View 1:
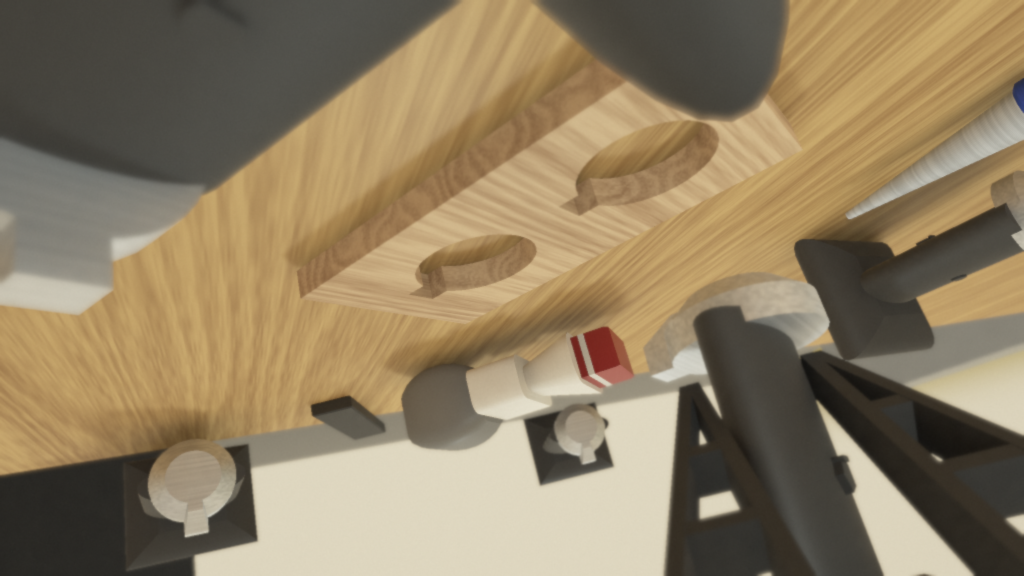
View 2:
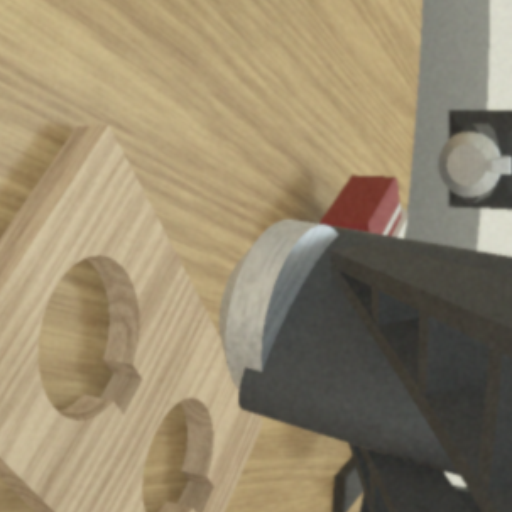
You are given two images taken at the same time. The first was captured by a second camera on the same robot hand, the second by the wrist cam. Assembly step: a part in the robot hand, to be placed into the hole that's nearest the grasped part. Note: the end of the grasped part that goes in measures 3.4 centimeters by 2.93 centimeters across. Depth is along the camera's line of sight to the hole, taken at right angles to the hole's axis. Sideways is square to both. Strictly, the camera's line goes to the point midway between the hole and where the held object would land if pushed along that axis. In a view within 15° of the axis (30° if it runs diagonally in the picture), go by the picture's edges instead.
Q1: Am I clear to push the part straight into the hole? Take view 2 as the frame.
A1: Not yet. Swing the part's rear end 6° toward the top of the picture and 4° away from the viewer, pivoting on its leading end. Move the part 9.8 mm toward the bottom of the picture and 1.6 mm toward the viewer. Then guide it straight in.

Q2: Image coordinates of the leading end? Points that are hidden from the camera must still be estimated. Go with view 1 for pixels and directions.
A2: [730, 294]

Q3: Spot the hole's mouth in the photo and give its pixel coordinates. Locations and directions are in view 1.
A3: [646, 167]

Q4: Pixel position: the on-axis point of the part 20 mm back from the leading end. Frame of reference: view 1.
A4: [764, 390]

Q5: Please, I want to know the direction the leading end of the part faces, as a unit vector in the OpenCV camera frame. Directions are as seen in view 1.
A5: [-0.16, -0.88, 0.45]

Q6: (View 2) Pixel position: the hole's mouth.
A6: [92, 338]

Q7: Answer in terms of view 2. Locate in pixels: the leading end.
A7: [250, 303]

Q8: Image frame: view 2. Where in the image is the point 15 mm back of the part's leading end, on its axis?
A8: [331, 322]

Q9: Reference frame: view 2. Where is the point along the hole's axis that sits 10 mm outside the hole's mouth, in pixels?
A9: [138, 346]

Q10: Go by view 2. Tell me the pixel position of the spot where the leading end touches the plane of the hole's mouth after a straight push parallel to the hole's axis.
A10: [106, 286]

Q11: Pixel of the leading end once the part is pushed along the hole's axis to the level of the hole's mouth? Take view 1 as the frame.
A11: [681, 170]

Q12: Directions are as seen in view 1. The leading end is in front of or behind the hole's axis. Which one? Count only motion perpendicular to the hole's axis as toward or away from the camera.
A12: Behind

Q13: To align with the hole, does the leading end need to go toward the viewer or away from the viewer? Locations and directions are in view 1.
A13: Toward
